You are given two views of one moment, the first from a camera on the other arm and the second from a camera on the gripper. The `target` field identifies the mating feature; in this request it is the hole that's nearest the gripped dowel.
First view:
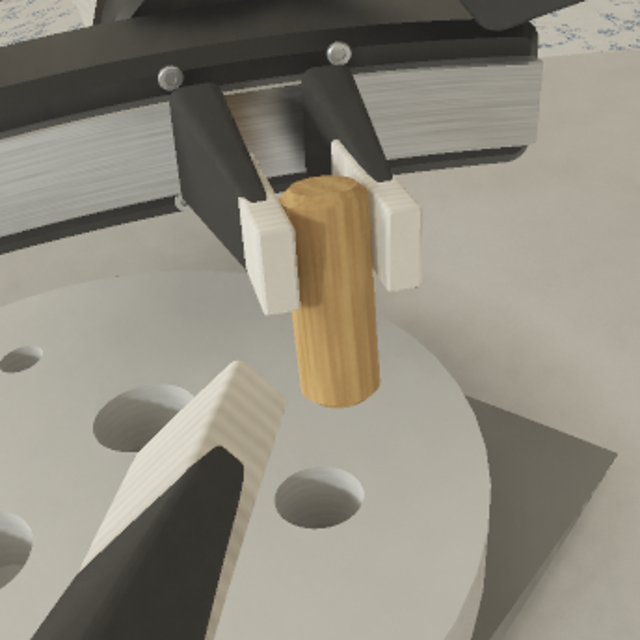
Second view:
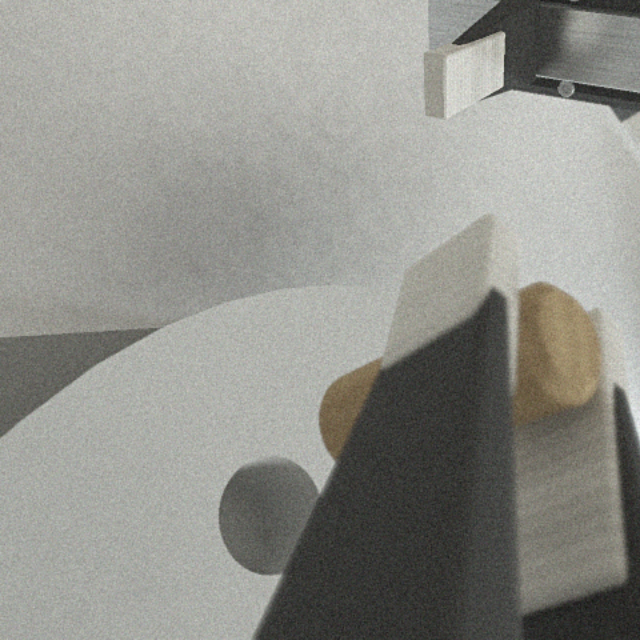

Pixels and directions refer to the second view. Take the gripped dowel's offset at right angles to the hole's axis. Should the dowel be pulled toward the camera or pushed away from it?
pushed

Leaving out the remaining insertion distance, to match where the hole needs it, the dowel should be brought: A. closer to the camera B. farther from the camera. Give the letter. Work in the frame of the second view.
B

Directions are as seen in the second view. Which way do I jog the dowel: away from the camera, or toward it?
away

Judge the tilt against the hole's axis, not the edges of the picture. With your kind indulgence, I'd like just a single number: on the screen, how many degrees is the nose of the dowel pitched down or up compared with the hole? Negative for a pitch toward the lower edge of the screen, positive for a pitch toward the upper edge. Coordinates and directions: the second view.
+3.9°

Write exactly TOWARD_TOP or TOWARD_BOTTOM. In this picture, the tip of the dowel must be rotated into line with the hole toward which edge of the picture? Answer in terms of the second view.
TOWARD_BOTTOM

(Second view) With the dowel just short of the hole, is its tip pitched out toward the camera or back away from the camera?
Back away from the camera

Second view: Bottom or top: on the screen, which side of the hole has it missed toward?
top
